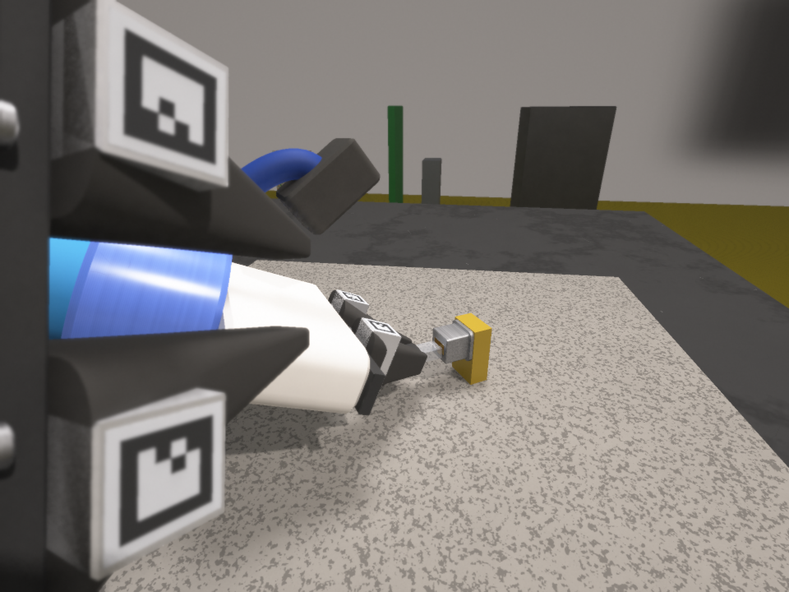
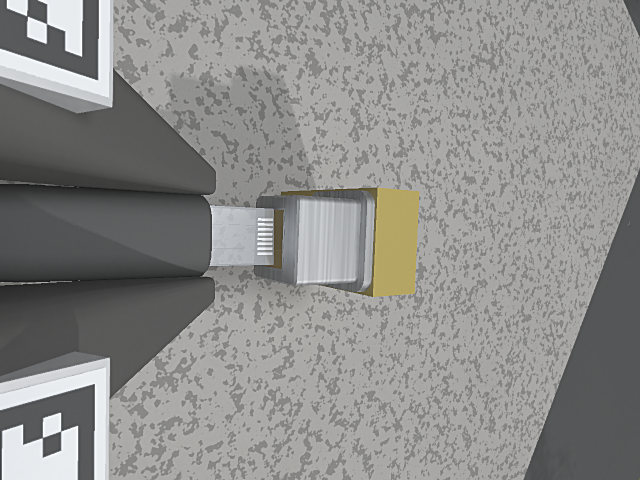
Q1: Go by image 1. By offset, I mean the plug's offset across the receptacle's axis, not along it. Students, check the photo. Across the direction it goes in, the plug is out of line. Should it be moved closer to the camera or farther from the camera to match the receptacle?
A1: Closer
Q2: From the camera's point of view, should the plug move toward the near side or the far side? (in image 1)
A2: Toward the near side.
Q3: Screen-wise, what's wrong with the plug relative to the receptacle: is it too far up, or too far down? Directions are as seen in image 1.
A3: It's too far down on the screen.
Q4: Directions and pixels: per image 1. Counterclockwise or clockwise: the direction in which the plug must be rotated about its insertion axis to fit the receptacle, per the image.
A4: clockwise
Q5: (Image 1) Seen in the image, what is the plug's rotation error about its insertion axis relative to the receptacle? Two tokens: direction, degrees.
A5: anticlockwise 2.9
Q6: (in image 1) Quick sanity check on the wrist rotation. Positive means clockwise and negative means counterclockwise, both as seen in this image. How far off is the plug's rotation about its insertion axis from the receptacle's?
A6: -2.9°
